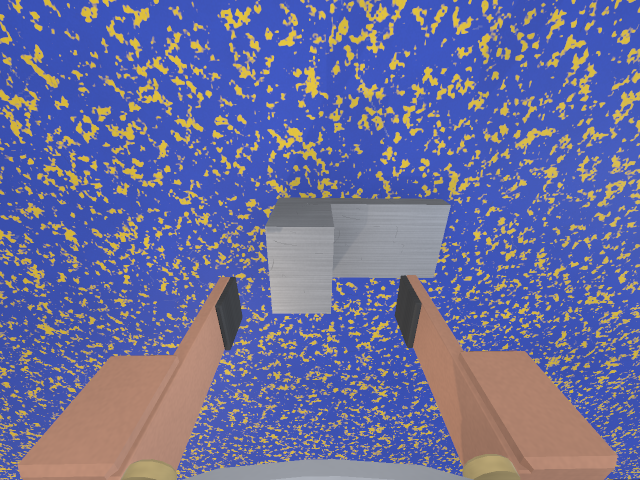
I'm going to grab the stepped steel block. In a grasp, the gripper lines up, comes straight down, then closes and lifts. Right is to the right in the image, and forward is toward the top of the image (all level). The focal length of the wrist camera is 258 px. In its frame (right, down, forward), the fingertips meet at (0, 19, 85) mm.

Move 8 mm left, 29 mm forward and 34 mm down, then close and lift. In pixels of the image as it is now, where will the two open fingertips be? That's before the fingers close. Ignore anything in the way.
(233, 184) and (363, 183)

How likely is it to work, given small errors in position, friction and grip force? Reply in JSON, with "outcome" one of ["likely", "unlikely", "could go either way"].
{"outcome": "unlikely"}
